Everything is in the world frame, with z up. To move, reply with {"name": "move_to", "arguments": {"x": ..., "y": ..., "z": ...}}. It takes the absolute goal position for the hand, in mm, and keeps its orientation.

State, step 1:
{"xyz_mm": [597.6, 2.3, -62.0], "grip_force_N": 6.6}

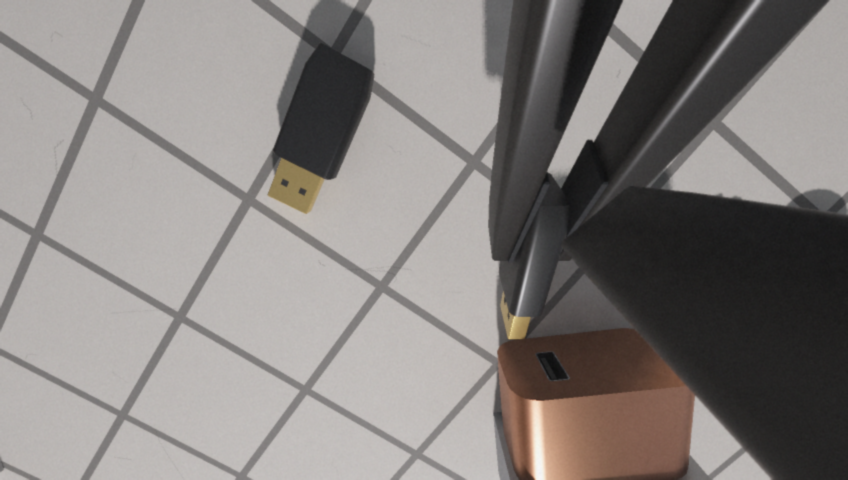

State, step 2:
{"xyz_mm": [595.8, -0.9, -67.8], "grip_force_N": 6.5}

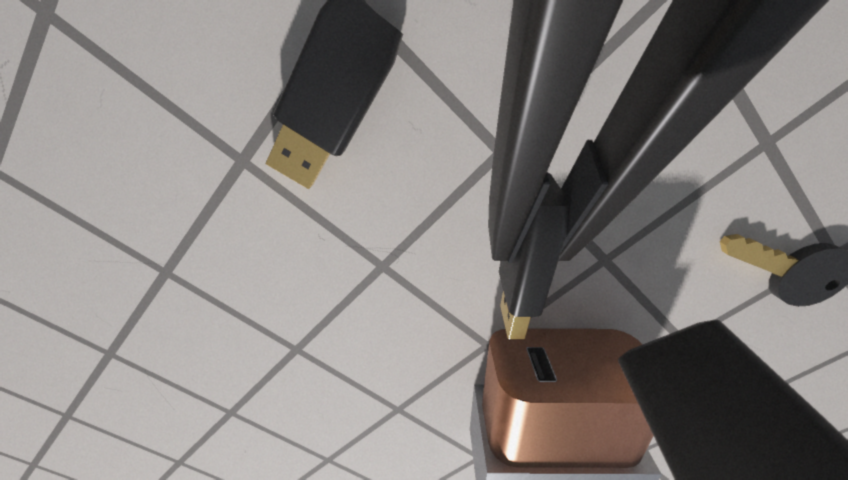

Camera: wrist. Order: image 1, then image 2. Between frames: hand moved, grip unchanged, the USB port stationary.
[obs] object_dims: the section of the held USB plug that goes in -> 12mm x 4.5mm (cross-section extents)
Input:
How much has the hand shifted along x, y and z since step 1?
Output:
[-1.8, -3.2, -5.8]
